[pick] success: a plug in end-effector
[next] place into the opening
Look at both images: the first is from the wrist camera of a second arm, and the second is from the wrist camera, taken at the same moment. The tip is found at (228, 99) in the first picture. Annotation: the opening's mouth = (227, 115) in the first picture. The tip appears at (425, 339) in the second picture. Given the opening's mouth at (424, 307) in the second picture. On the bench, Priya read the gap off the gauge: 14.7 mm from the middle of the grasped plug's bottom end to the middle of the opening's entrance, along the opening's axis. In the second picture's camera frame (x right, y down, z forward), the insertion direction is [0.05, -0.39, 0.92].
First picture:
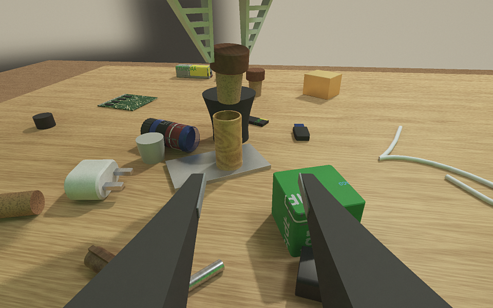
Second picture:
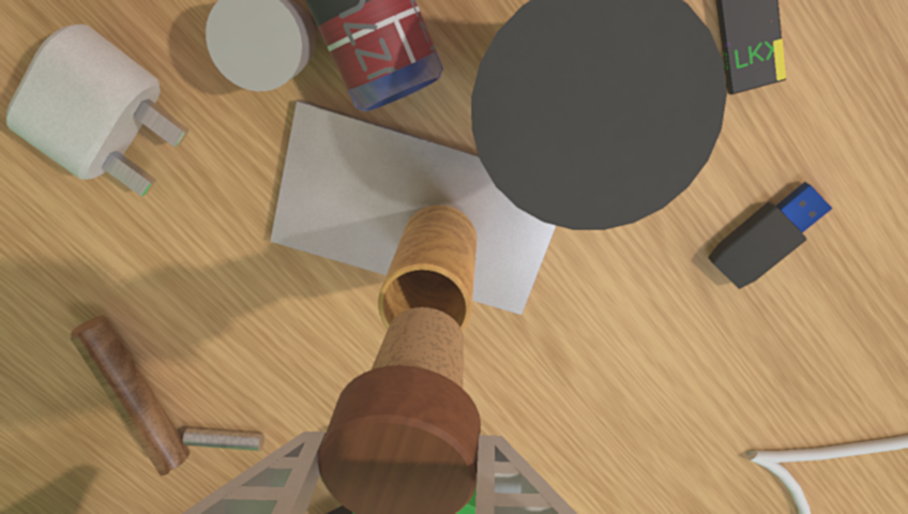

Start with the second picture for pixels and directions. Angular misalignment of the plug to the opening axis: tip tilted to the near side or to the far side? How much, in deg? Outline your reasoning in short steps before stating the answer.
If it were straight, the plug would be seen about 31° from end-on
It's seen about 39° from end-on
Its tail end leans 39 - 31 = 8° to the far side, so its tip points to the near side
Answer: 8° to the near side
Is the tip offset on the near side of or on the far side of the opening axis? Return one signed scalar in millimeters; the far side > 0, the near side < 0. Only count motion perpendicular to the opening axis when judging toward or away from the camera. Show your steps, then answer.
The second picture: tip at (425, 339), opening at (424, 307)
The first picture: tip at (228, 99), opening at (227, 115)
Let g be the gap along the axis, d the offset away from the second picture's camera, and s the offset to the right in the second picture
s ≈ 2.1 mm
In the second picture it looks 7.7 mm out along the axis: 0.47 g + 0.88 d - 0.01 s = 7.7
In the first picture it looks 13.7 mm out along the axis: 0.93 g - 0.33 d + 0.14 s = 13.7
Solving: g = 14.7 mm, d = 0.9 mm
Answer: 0.9
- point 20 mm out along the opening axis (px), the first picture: (226, 93)
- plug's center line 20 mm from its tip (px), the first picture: (229, 77)
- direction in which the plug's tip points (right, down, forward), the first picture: [-0.05, 0.80, 0.59]
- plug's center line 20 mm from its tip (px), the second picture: (413, 393)
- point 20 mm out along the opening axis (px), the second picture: (415, 345)
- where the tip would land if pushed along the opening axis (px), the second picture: (431, 312)
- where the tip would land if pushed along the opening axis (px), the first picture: (229, 115)
